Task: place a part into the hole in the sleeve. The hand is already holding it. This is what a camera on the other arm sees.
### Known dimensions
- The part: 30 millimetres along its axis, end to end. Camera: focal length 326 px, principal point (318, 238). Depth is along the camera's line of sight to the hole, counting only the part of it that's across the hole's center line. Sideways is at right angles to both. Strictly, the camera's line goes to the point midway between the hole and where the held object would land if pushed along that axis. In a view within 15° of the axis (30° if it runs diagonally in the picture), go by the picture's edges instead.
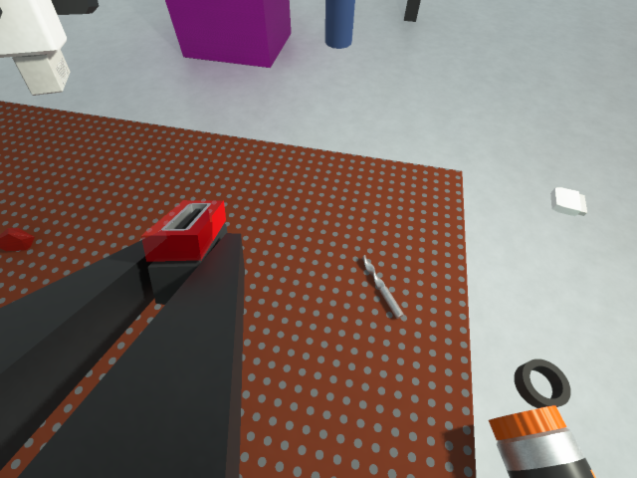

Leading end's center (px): (53, 82)
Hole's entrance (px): (189, 215)
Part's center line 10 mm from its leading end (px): (29, 31)
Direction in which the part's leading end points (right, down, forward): [0.03, 0.80, 0.60]
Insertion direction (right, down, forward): [0.00, 0.93, 0.38]
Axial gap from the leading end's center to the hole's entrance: 38.4 mm
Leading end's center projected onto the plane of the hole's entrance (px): (95, 236)
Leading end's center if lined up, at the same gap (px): (169, 87)
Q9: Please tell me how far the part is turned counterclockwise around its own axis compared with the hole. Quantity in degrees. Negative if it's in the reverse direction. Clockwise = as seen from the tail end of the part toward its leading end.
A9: 24.9
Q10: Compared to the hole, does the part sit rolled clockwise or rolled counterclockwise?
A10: Counterclockwise
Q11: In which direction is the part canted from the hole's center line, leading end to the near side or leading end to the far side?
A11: Far side
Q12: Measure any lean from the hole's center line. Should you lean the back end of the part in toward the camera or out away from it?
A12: away
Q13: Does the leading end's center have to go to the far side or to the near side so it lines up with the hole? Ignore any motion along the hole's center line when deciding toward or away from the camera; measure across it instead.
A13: Far side
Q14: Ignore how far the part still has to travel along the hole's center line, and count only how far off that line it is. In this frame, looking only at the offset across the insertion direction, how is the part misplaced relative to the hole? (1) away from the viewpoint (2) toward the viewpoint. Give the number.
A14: 2
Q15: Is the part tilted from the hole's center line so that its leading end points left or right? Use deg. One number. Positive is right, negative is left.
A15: 8.8
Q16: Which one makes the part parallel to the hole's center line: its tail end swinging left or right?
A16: Right
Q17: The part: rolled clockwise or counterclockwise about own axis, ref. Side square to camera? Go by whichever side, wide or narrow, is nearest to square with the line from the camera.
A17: Clockwise
